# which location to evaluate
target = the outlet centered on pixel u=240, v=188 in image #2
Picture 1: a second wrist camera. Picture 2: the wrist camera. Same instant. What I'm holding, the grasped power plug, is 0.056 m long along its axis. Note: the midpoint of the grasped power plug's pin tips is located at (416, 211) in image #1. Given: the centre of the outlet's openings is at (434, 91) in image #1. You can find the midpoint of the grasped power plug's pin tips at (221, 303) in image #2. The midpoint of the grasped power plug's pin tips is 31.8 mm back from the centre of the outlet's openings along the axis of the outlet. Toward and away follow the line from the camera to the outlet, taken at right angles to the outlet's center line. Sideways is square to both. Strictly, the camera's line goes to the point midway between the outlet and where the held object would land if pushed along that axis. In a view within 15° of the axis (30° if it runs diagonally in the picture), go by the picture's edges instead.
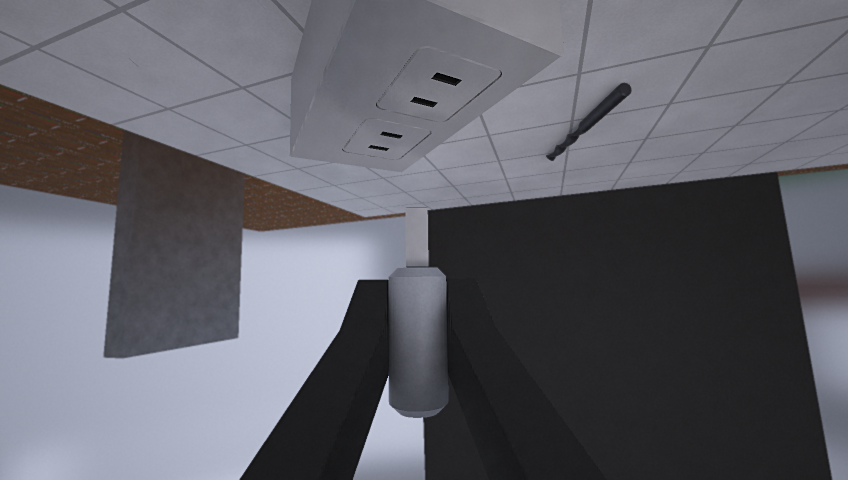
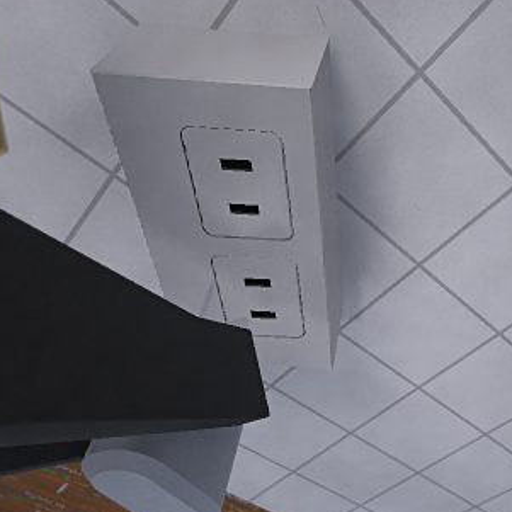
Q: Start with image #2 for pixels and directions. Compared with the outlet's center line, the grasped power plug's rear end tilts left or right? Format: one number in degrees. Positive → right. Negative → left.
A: 1
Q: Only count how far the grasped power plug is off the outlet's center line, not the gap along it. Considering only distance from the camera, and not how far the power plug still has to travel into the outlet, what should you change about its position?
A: Move it closer to the camera
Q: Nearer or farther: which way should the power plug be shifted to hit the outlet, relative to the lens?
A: Nearer
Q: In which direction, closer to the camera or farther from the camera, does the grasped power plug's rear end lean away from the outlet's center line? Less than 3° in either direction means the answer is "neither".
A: neither
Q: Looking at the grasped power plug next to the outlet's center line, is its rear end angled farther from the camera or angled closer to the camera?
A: Farther
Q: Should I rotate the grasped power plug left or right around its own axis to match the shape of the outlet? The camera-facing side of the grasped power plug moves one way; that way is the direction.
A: Right
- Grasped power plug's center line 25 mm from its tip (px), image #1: (417, 294)
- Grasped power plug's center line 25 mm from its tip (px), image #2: (194, 379)
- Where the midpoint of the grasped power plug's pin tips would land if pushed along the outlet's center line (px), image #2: (248, 232)
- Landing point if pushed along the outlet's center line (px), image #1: (413, 113)
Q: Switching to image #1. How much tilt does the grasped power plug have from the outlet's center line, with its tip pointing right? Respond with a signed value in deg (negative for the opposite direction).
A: 1
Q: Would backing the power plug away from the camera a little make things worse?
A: Yes
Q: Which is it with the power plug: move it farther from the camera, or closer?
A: Move it closer to the camera, 11.7 mm.
